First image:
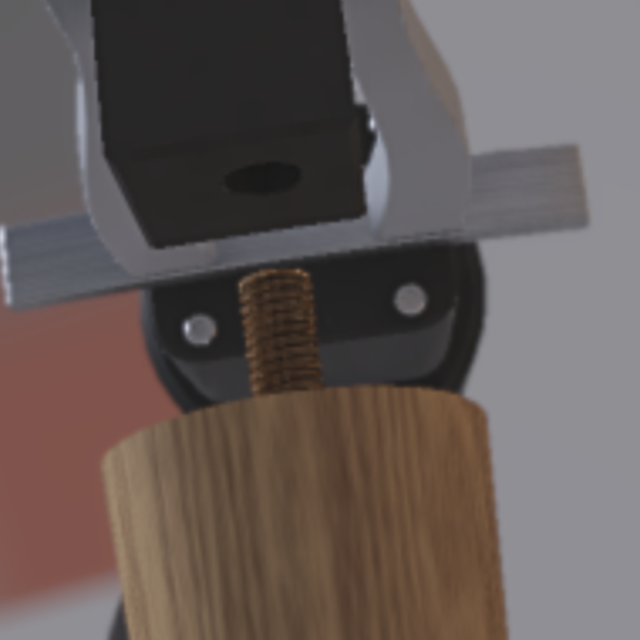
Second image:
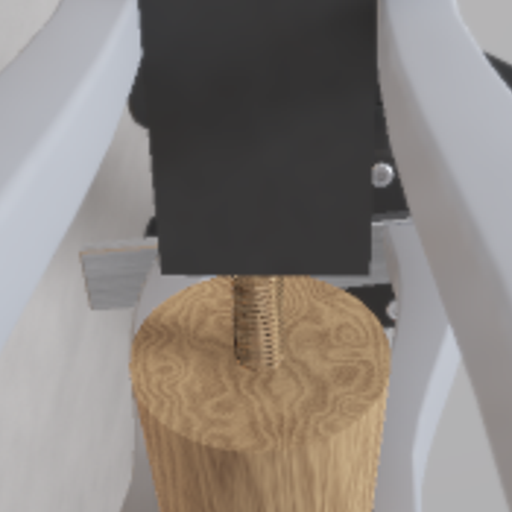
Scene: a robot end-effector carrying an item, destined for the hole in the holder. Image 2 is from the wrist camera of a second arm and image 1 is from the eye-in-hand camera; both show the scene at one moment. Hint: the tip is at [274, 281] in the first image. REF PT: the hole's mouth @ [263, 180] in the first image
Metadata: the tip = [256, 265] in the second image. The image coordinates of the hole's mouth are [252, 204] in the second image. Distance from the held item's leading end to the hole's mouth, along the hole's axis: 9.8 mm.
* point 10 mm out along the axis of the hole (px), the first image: [276, 289]
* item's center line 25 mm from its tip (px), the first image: [313, 581]
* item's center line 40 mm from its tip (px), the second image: [265, 494]
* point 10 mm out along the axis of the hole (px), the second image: [255, 275]
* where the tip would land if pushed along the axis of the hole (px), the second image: [253, 195]
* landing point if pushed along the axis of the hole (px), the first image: [260, 173]
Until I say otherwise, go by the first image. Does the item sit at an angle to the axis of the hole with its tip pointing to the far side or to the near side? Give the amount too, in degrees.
0°
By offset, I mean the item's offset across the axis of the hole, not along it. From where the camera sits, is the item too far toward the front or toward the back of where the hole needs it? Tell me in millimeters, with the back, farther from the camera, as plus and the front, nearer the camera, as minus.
-1.5 mm
